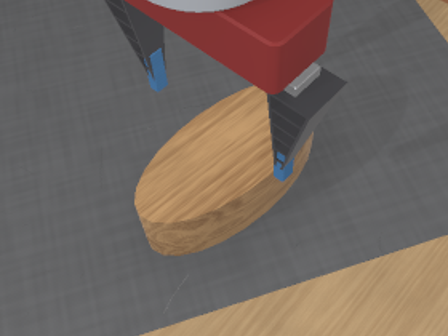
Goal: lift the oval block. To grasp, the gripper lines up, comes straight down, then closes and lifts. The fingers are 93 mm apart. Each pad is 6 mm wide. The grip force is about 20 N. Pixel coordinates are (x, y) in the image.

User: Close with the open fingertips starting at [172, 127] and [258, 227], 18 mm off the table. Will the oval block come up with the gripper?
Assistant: Yes.
